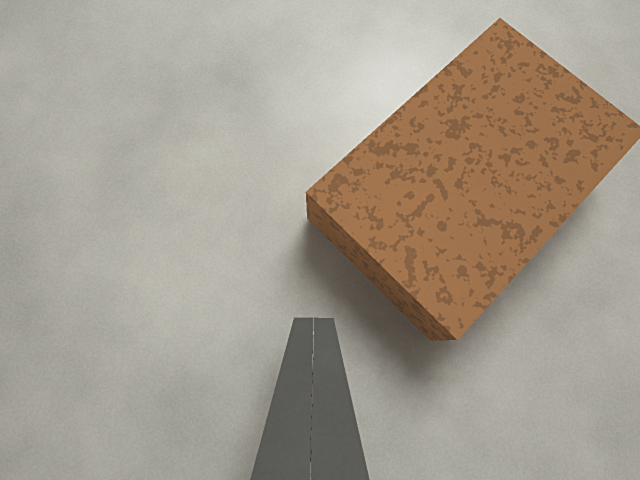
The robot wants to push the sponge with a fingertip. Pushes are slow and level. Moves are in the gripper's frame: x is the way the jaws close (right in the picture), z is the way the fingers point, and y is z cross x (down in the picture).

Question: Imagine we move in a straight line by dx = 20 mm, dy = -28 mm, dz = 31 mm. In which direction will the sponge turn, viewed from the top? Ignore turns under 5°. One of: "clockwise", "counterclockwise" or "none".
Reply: clockwise

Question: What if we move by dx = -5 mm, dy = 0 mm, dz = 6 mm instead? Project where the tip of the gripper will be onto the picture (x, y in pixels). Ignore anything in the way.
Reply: (299, 314)

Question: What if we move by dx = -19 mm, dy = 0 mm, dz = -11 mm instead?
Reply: (251, 352)

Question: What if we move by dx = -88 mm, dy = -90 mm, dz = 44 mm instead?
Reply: (31, 6)

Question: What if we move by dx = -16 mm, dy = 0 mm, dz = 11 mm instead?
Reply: (270, 305)
